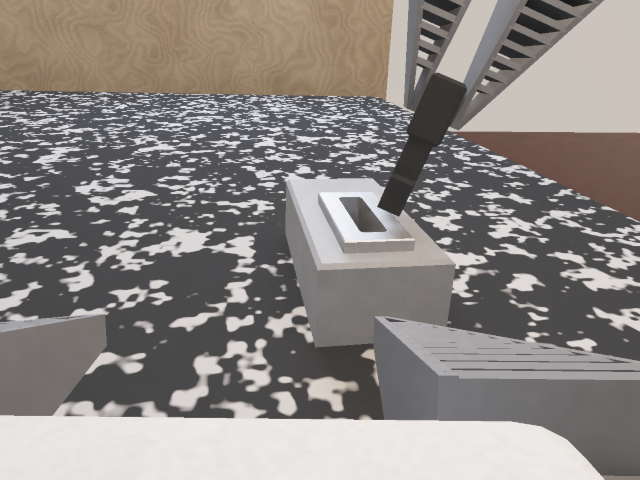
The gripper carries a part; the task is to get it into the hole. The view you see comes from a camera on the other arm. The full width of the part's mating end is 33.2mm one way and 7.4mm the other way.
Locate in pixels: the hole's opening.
[360, 212]
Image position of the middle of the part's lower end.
[391, 202]
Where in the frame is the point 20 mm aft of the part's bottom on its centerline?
[417, 145]
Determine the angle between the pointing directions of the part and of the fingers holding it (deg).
0
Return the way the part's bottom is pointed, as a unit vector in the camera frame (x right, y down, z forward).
[-0.37, 0.87, 0.32]
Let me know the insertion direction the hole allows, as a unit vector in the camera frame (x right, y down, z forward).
[-0.03, 0.93, 0.38]
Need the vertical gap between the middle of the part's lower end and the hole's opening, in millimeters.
3
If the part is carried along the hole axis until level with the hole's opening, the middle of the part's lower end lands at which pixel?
[390, 210]
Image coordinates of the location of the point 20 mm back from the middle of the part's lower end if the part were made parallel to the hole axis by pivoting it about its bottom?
[396, 141]
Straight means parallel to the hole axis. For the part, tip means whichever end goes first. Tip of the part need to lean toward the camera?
No
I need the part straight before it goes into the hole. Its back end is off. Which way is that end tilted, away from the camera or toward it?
Away from the camera.
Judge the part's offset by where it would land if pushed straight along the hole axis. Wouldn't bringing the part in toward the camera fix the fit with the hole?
Yes
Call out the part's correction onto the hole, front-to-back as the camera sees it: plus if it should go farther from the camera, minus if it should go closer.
-4 mm
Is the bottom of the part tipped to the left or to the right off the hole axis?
left
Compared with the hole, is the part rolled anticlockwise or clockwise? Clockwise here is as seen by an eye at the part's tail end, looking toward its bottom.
clockwise
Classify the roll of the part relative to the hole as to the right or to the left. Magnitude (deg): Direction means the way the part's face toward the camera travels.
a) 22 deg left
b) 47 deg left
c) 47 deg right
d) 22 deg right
a
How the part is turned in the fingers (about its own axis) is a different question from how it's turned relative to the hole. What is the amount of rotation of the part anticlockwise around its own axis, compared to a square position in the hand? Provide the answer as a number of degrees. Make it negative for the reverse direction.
-11
